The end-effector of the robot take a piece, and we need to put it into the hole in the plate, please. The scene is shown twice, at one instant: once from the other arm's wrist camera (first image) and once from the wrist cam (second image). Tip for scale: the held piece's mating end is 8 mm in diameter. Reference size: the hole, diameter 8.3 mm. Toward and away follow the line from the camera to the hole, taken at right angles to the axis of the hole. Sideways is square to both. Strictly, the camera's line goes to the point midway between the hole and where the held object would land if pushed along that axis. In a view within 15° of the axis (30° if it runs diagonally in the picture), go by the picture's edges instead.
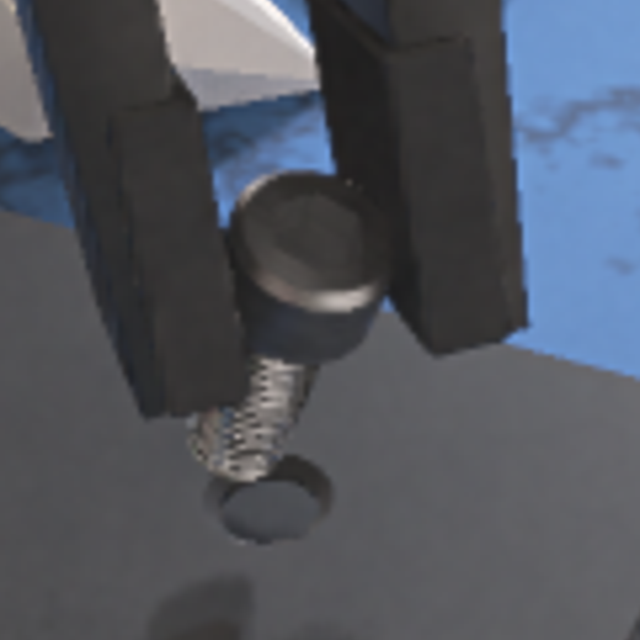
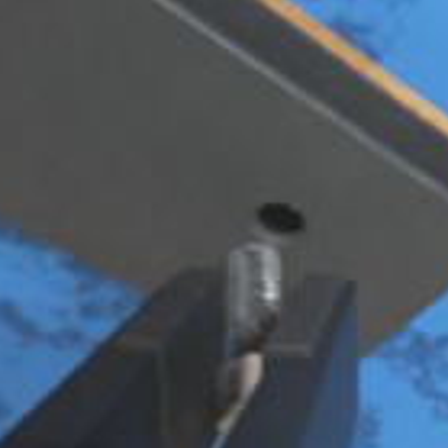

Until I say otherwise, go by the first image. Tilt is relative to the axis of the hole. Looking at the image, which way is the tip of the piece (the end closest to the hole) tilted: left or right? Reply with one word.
left
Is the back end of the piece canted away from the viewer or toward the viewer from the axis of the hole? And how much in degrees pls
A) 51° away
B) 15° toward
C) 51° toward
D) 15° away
B
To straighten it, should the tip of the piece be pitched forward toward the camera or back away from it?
The tip should be pitched forward toward the camera.
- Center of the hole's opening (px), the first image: x=267, y=498
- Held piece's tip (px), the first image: x=234, y=441
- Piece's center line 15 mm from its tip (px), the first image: x=276, y=335
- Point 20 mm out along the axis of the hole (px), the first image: x=245, y=316
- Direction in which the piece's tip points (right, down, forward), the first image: [-0.22, 0.51, 0.83]
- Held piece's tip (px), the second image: x=254, y=256
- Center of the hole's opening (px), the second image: x=278, y=224
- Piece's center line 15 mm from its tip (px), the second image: x=255, y=339
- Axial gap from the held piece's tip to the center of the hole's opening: 7.6 mm
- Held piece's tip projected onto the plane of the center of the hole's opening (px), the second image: x=266, y=225
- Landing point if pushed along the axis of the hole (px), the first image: x=243, y=506
